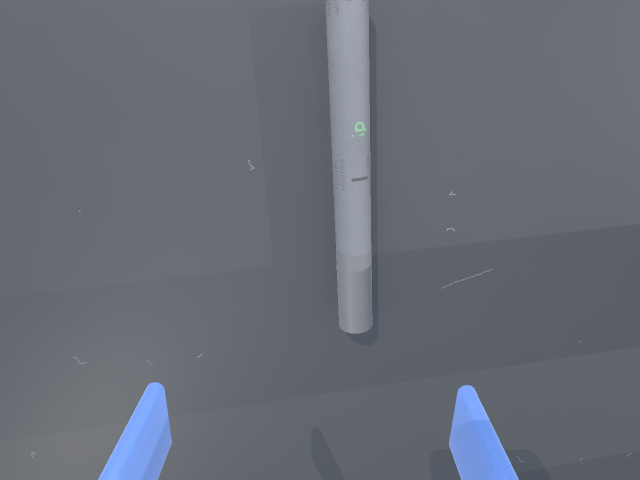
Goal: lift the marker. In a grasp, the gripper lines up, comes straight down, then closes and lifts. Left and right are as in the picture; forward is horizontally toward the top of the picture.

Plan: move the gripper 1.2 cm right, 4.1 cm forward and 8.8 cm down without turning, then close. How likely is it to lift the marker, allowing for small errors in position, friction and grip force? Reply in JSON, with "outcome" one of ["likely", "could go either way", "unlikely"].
{"outcome": "likely"}

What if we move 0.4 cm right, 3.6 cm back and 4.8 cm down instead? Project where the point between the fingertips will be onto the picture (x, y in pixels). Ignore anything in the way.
[322, 396]

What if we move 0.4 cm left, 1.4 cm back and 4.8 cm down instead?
[302, 351]

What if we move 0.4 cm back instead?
[311, 425]

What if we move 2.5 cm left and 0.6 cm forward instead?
[221, 398]

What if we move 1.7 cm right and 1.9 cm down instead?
[364, 370]

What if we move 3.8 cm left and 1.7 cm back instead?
[181, 459]

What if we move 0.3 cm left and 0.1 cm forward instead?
[299, 411]
